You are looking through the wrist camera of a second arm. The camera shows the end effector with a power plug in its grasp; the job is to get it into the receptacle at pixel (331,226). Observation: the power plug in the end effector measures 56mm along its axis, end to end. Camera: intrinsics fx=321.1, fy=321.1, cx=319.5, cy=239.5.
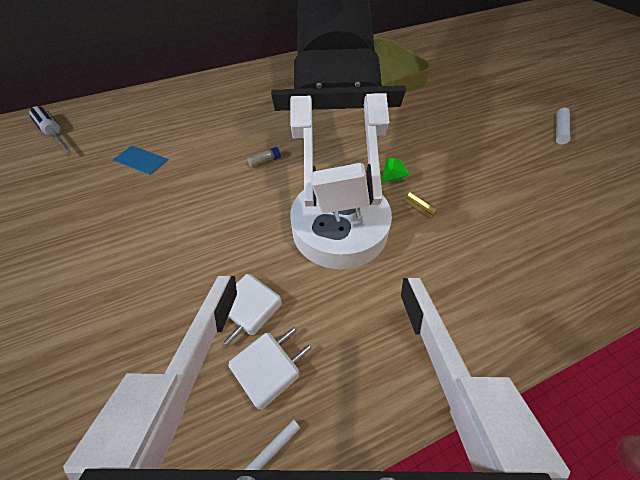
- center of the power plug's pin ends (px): [348, 218]
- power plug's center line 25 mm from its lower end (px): [343, 199]
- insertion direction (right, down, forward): [0.02, 0.60, 0.80]
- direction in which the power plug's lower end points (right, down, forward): [0.22, 0.57, 0.79]
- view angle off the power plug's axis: 40°
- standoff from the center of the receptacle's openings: 16.1 mm
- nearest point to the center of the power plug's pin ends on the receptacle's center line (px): [331, 215]
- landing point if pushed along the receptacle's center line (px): [347, 229]

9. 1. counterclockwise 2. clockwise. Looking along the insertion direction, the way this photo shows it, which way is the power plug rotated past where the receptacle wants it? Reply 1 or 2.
1
